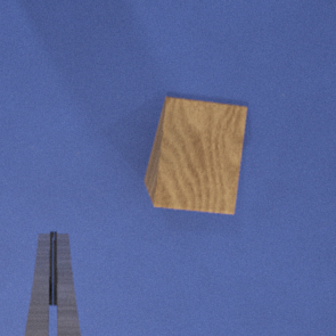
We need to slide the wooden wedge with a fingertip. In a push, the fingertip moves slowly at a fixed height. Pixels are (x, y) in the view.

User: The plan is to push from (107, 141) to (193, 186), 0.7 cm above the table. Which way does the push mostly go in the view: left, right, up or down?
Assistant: right

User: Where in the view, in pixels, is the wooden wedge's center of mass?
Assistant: (193, 164)

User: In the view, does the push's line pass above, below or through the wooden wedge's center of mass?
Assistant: Below it

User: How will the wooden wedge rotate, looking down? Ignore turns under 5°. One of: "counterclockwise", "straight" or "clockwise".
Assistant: counterclockwise
